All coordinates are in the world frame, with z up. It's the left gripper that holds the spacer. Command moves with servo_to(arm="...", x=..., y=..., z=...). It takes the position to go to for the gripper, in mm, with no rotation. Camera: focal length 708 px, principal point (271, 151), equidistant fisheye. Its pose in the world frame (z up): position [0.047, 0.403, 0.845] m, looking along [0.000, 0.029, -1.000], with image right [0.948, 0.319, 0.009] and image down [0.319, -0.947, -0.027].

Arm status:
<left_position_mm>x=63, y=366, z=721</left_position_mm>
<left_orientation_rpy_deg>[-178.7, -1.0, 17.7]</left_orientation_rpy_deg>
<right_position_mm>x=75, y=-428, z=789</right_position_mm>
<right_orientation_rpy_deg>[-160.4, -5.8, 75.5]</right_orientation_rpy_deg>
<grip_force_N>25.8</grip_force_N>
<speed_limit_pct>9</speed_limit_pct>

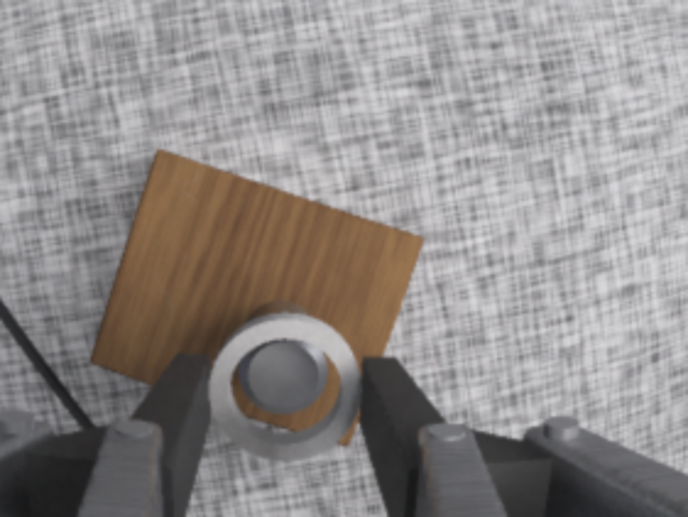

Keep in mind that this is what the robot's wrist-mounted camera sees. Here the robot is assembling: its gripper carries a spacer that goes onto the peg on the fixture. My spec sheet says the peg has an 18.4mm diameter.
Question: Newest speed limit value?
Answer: 9%
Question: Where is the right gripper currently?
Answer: x=75, y=-428, z=789
